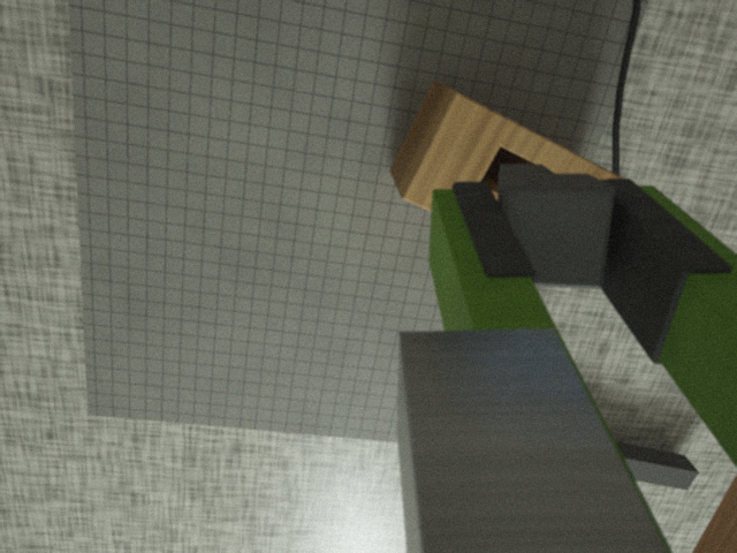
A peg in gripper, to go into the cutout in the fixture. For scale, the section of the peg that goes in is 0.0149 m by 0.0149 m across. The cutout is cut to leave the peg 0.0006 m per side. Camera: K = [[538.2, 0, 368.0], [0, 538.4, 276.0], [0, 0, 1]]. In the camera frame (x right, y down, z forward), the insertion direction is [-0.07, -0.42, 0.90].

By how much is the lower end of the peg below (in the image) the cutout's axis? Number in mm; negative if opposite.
0.5
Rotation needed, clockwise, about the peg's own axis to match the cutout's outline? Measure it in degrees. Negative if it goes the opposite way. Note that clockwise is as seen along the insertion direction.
27
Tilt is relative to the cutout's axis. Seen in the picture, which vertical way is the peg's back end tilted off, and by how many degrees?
Up, 9°
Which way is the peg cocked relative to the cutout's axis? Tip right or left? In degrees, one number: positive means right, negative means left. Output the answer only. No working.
15
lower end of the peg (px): (519, 184)
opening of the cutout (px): (507, 173)
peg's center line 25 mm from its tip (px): (525, 193)
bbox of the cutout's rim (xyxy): [479, 146, 535, 200]
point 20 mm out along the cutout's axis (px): (524, 187)
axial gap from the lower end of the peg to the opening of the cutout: 14.6 mm
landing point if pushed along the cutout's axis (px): (507, 174)
